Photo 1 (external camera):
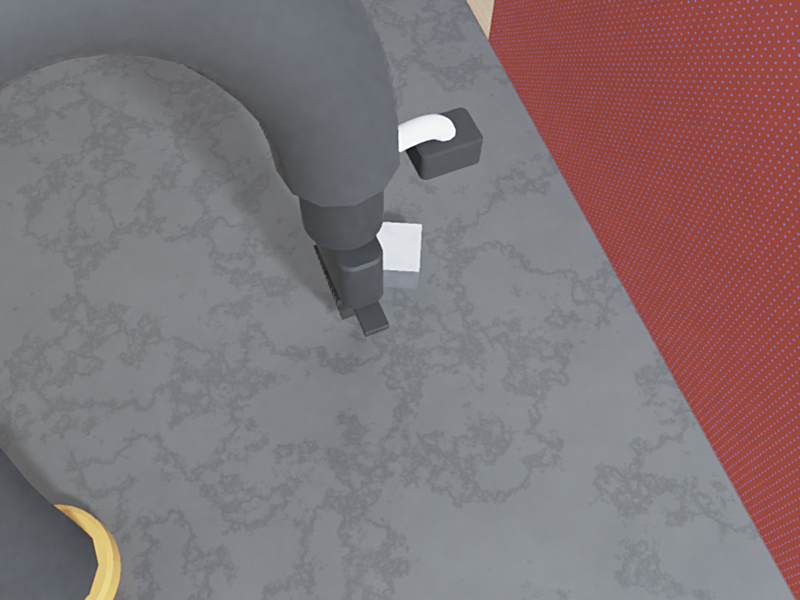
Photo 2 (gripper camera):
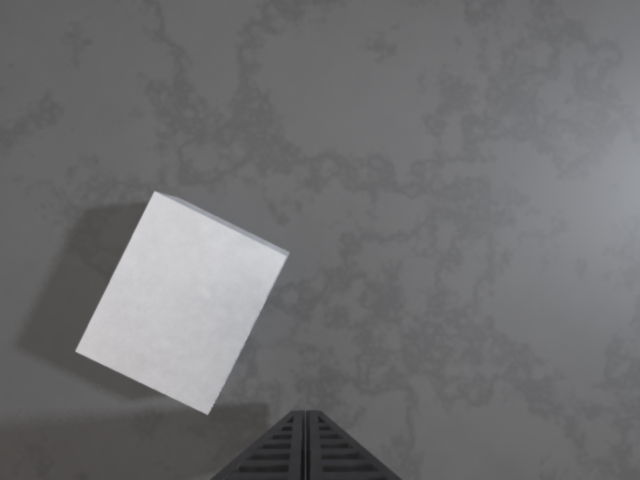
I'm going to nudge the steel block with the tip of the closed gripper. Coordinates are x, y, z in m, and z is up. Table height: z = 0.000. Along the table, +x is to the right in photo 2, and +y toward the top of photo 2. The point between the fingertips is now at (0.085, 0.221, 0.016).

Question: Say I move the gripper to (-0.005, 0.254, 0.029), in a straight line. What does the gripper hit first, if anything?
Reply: The steel block
